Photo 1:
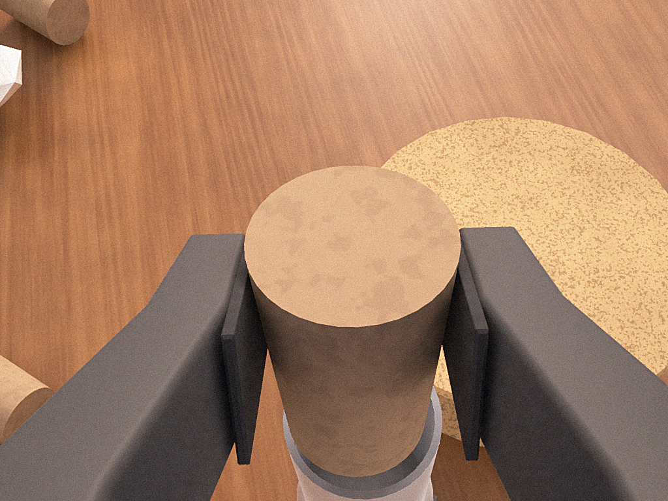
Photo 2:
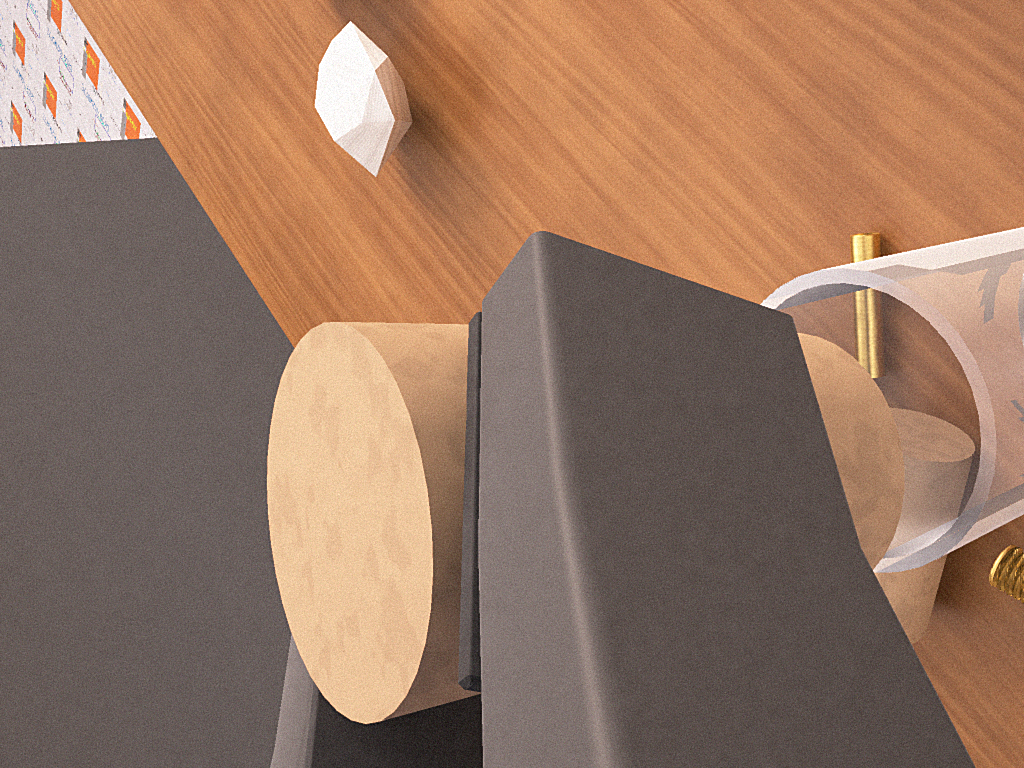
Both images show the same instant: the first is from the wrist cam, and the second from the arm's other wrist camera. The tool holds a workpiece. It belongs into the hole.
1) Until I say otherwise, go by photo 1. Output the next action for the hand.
Tilt the workpiece's rear end 9 degrees closer to the camera, pivoting on its tip. Shift the workpiece 1.0 mm right and 1.8 mm farther from the camera. Then guide it straight in.
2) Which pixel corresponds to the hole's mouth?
(362, 417)
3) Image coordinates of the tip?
(356, 410)
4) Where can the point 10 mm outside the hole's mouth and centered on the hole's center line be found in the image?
(361, 398)
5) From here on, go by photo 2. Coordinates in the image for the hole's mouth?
(847, 422)
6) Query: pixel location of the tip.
(794, 464)
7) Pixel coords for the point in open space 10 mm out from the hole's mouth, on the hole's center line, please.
(781, 445)
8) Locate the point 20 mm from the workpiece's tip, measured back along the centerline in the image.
(621, 485)
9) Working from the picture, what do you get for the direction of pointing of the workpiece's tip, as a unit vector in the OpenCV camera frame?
[0.84, -0.05, 0.54]
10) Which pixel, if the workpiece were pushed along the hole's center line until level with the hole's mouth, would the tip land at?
(851, 443)
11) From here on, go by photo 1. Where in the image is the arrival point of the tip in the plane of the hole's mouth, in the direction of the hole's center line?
(357, 426)
